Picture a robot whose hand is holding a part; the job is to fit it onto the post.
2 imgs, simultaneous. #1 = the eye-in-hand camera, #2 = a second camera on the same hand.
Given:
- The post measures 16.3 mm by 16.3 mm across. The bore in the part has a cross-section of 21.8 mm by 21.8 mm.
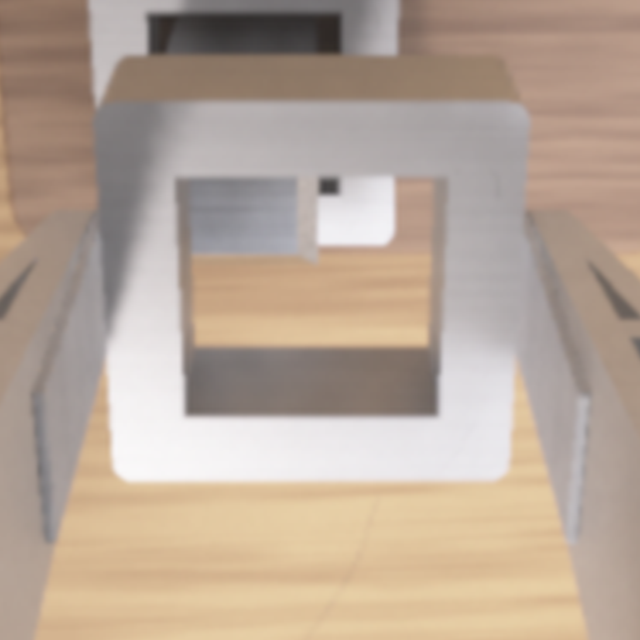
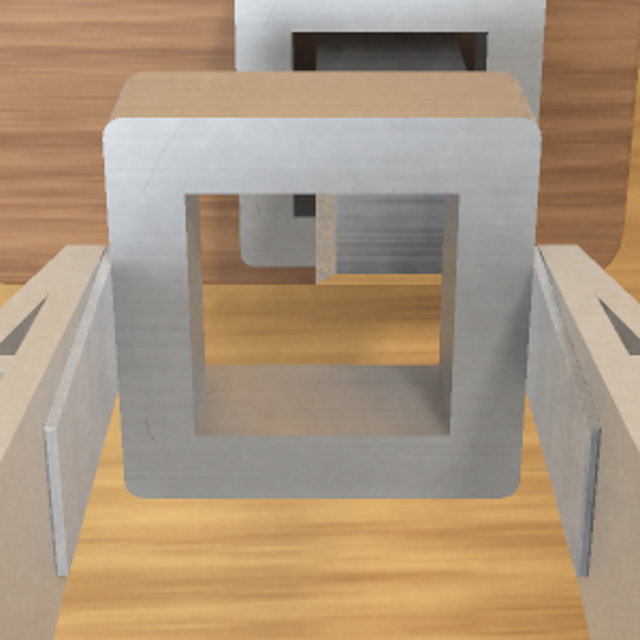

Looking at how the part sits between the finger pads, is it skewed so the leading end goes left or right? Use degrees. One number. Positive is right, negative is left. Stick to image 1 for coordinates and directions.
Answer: 0
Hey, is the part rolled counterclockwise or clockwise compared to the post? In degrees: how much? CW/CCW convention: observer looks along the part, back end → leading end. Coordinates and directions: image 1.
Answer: 0 degrees
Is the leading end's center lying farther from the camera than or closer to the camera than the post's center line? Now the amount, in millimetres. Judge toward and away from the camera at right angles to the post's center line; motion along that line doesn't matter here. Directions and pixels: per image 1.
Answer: 1 mm closer
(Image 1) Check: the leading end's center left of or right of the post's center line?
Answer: Right
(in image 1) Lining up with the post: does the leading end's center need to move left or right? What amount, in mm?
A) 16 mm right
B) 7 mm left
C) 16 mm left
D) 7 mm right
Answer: B
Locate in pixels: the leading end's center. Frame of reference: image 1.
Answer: [311, 238]
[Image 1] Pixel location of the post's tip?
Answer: [234, 196]
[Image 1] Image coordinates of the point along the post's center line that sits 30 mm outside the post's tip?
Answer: [216, 334]
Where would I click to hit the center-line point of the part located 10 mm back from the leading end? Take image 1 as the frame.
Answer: [311, 284]
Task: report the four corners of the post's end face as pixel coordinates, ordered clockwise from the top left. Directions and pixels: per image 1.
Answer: [168, 135], [297, 135], [297, 254], [173, 254]
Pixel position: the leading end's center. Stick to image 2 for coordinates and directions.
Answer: [322, 256]
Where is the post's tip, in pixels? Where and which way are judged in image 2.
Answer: [399, 215]
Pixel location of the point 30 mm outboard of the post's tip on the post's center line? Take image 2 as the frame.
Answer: [417, 349]
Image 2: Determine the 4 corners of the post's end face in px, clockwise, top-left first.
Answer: [336, 154], [465, 154], [460, 273], [335, 273]
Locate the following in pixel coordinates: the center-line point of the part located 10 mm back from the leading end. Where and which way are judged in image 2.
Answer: [322, 301]
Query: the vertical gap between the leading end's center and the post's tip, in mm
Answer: 11
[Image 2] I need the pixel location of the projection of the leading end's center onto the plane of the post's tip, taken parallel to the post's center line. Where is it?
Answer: [322, 215]
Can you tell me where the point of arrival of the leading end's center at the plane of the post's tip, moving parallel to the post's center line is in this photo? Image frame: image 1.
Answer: [311, 195]
